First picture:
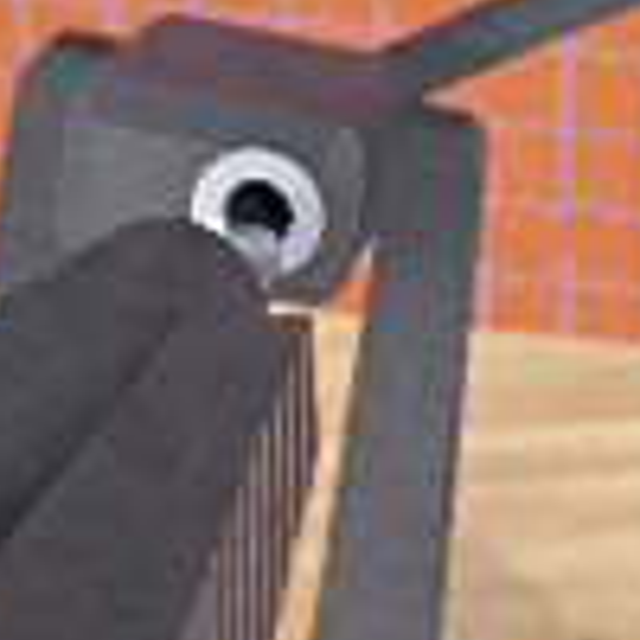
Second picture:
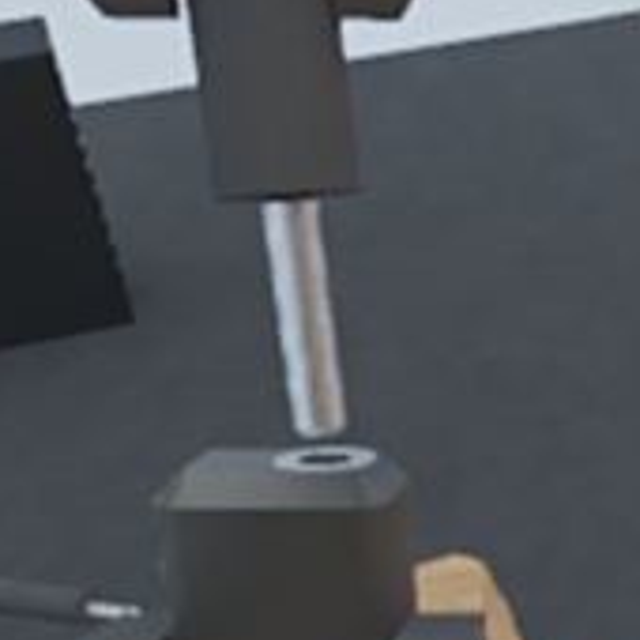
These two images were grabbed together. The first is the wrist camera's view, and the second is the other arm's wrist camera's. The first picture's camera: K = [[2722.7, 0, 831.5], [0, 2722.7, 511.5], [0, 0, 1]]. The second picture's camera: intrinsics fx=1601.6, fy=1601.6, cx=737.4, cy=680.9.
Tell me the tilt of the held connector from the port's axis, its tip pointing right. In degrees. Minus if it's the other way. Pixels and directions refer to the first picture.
3
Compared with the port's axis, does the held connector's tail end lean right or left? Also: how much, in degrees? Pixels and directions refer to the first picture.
3° left
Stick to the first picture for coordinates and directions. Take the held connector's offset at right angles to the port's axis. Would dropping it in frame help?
No
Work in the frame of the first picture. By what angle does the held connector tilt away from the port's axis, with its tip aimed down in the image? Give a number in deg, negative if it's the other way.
6
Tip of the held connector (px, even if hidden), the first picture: [252, 254]
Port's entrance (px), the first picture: [258, 213]
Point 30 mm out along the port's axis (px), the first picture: [146, 376]
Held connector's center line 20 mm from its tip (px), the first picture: [160, 322]
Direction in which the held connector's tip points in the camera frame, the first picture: [0.05, -0.28, 0.96]
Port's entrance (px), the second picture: [325, 459]
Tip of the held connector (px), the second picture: [321, 433]
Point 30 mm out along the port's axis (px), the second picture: [288, 58]
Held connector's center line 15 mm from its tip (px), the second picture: [294, 236]
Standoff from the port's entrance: 2 mm
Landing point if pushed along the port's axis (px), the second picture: [324, 464]
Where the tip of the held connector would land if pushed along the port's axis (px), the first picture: [260, 242]
